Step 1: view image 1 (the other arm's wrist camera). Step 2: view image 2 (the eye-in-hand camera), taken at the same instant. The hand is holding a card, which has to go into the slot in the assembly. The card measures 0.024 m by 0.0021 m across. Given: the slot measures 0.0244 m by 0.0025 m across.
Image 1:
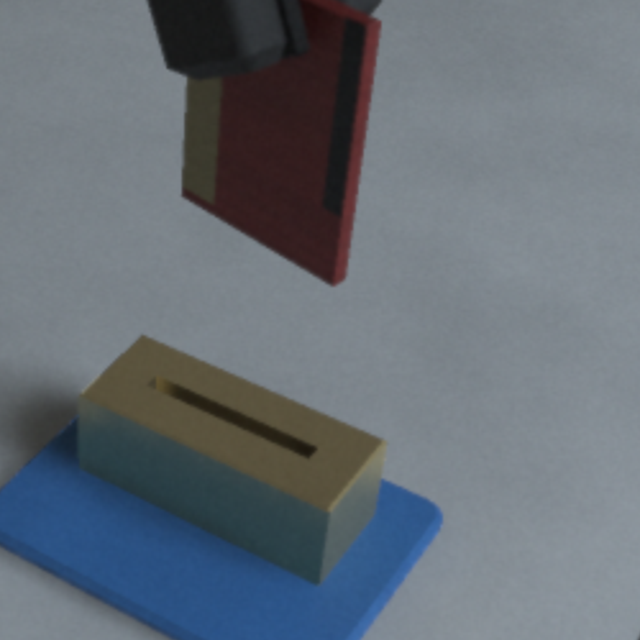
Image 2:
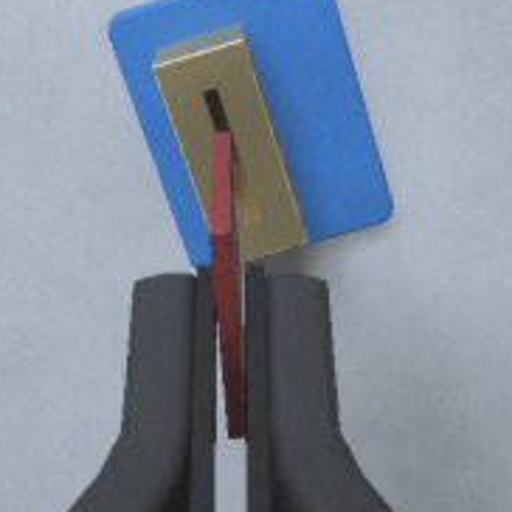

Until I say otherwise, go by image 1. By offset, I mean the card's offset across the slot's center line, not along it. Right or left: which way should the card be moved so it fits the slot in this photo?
left
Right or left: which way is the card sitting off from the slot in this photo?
right
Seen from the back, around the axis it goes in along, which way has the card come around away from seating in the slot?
Clockwise
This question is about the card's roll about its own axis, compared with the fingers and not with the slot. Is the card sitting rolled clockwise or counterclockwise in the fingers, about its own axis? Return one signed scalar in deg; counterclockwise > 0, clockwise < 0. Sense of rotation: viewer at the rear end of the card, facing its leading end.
4
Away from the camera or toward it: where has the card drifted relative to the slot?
Toward it
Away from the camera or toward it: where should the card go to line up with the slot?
Away from it
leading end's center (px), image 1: (260, 237)
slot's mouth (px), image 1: (230, 415)
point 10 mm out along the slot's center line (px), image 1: (235, 356)
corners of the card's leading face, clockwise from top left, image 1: (180, 197), (193, 191), (345, 280), (333, 288)
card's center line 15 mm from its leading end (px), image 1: (270, 125)
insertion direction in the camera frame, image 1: [0.01, 0.75, 0.66]
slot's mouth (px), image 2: (232, 157)
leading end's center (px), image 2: (228, 216)
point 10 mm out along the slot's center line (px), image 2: (232, 179)
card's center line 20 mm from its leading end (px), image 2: (228, 285)
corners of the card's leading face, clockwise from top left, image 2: (213, 132), (229, 131), (243, 295), (227, 296)
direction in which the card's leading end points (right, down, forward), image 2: [0.00, -0.29, 0.96]
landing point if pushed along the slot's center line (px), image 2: (228, 147)
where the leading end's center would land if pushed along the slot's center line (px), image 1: (243, 421)
